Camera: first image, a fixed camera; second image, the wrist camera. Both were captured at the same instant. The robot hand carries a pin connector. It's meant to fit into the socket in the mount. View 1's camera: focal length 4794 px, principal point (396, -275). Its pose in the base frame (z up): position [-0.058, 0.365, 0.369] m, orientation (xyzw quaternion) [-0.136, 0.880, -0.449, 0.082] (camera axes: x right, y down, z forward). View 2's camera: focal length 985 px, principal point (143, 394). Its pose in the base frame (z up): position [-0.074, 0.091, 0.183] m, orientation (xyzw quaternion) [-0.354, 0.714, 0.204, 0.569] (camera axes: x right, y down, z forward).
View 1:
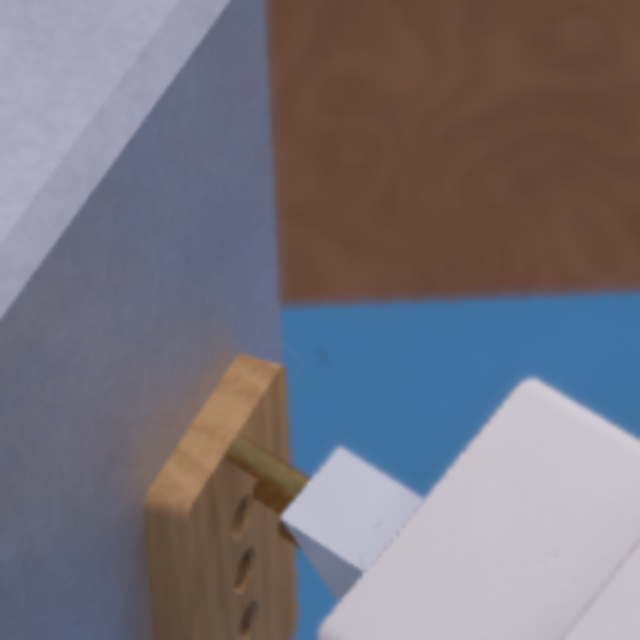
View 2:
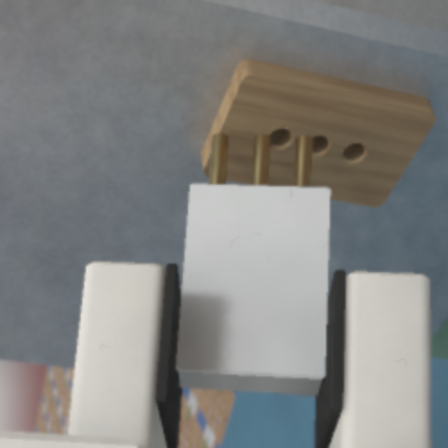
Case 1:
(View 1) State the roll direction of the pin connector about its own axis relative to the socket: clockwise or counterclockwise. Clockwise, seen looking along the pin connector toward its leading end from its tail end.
Counterclockwise

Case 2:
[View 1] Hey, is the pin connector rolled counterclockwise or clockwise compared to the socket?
Counterclockwise

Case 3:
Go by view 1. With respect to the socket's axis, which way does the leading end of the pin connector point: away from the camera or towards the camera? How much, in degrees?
Away, 17 degrees

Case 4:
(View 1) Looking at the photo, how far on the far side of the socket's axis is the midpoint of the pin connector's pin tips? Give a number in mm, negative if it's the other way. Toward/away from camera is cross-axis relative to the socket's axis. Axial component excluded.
-5.7

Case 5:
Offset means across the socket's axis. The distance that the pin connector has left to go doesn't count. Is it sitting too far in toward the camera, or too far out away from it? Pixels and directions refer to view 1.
Too far in toward the camera

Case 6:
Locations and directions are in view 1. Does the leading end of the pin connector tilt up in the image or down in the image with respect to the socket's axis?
Up

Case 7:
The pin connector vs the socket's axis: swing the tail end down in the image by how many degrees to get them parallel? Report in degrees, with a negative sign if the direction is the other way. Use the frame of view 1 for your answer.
-13
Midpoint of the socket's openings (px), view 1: (245, 571)
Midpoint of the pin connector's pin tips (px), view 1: (263, 486)
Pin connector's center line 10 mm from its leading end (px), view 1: (368, 554)
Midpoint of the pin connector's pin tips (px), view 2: (262, 138)
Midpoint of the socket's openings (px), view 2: (318, 146)
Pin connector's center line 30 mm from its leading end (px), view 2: (250, 370)
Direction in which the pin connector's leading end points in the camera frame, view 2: [0.08, -0.95, 0.31]
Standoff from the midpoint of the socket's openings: 1.4 mm
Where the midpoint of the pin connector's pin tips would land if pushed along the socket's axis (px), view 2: (260, 131)
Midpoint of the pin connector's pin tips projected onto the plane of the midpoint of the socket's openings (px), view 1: (243, 480)

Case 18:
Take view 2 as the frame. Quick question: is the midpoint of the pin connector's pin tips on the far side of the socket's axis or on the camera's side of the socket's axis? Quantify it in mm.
Camera's side, 5.0 mm

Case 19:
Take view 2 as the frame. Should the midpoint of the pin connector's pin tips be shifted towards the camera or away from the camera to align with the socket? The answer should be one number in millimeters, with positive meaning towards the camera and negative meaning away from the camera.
-5.0
